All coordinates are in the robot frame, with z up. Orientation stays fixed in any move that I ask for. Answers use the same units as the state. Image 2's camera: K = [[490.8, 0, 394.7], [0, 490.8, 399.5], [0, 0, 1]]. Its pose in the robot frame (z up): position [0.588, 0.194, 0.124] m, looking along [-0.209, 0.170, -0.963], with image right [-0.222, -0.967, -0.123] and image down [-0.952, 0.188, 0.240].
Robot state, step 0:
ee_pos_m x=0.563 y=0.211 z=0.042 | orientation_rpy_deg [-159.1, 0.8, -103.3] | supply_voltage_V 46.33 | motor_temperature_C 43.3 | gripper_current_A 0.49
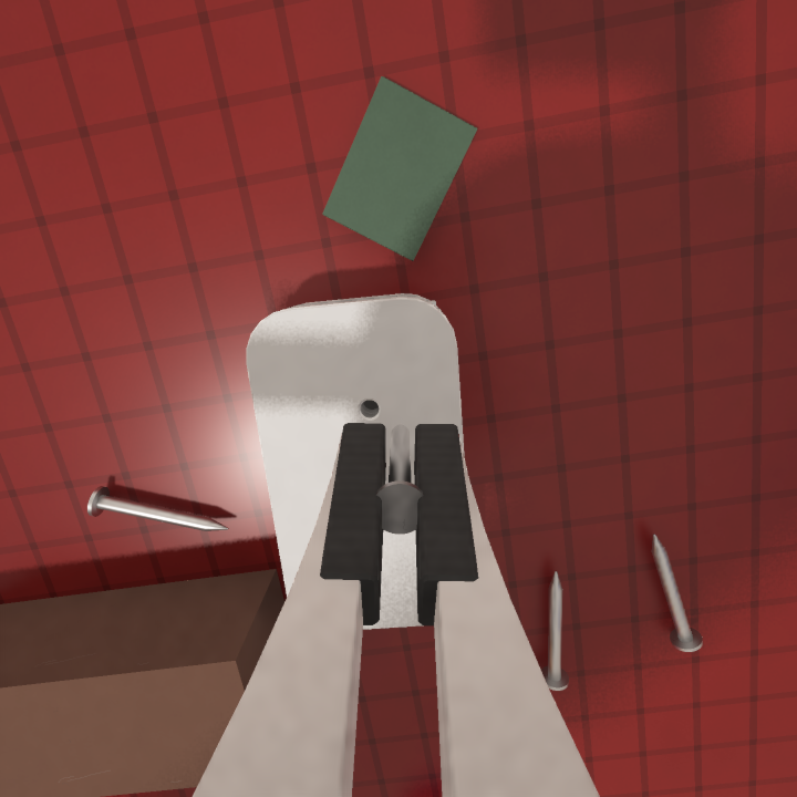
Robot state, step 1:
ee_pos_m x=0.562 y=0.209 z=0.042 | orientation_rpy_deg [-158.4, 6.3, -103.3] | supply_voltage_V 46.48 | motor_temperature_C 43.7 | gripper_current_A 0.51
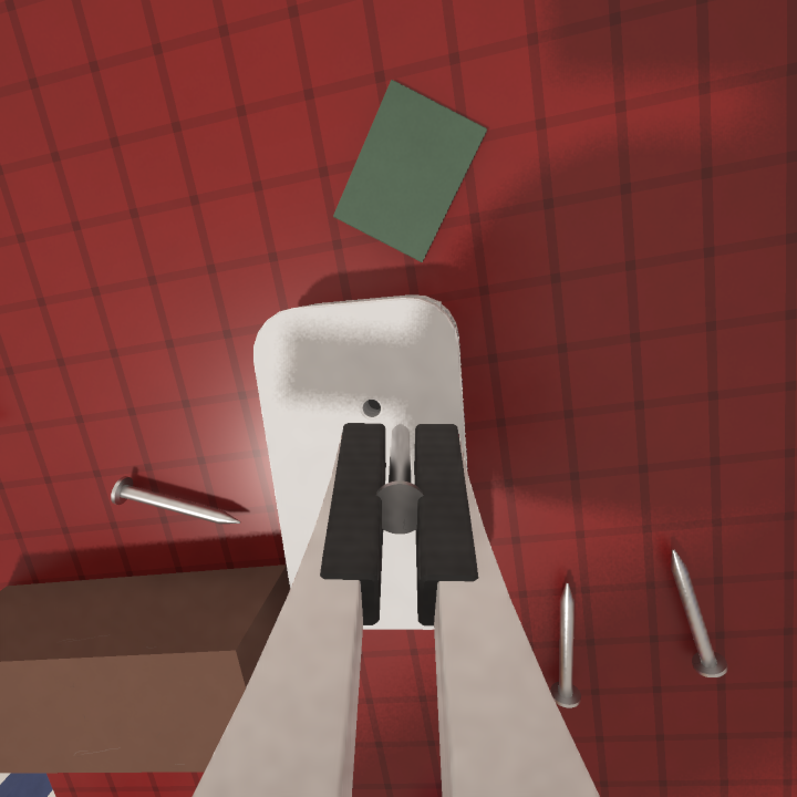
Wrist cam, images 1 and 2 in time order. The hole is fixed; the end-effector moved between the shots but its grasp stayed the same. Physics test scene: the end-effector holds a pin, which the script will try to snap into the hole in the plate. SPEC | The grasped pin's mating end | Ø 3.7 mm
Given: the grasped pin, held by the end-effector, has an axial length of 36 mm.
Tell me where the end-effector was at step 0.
x=0.563 y=0.211 z=0.042
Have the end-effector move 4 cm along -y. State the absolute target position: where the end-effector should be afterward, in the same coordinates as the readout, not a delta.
x=0.562 y=0.169 z=0.042
